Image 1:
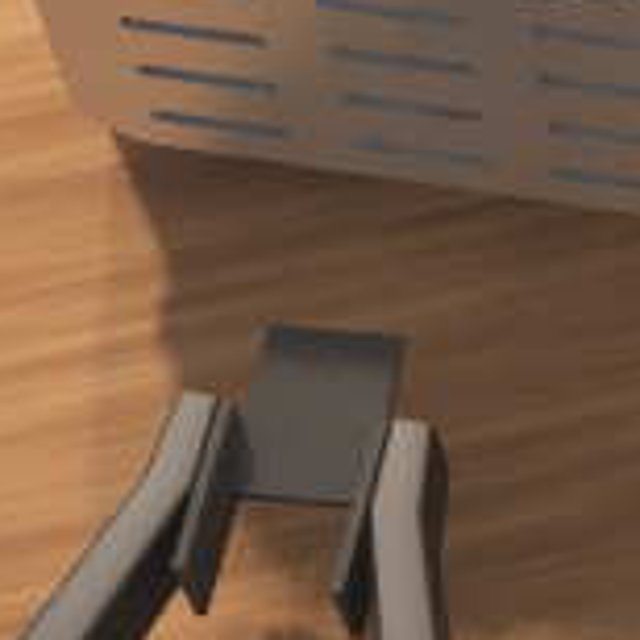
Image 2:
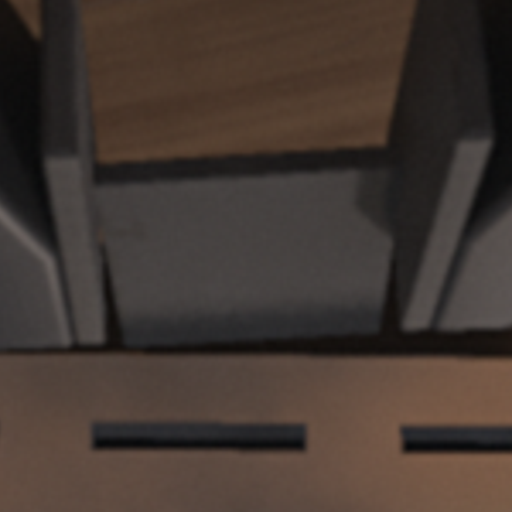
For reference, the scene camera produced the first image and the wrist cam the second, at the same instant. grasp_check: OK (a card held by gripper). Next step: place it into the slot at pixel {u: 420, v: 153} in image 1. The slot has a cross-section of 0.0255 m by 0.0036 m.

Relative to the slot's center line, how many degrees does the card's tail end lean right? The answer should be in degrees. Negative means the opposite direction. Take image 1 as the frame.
+2

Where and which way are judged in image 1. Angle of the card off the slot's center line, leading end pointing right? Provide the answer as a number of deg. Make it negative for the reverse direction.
-2

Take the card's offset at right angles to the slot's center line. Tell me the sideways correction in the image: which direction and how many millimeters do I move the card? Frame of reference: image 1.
Right, 5.5 mm

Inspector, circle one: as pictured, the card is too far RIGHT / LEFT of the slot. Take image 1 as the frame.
Left

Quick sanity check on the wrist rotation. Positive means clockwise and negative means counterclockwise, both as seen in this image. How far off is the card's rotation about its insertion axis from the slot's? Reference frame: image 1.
-3°

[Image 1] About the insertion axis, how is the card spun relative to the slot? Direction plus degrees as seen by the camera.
CCW 3°

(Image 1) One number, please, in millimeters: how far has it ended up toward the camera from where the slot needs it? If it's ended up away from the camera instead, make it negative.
+1.2 mm

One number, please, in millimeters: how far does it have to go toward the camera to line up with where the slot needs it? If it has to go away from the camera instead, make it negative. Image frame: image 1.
-1.2 mm
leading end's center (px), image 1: (337, 332)
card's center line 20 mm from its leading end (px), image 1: (313, 436)
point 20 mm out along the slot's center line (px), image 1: (393, 250)
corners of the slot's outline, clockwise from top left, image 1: (348, 137), (490, 157), (492, 168), (351, 148)
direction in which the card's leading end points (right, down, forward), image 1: [0.19, -0.84, 0.51]
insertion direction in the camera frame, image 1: [0.23, -0.83, 0.50]
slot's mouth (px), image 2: (198, 436)
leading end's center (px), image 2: (251, 330)
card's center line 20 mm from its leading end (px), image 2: (249, 234)
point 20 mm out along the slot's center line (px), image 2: (199, 374)
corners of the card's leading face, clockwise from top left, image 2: (125, 327), (376, 312), (378, 332), (126, 347)
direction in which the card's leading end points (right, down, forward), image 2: [0.04, 0.27, 0.96]
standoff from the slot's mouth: 38.5 mm
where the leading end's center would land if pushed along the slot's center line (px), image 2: (240, 457)
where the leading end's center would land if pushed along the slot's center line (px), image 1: (391, 141)
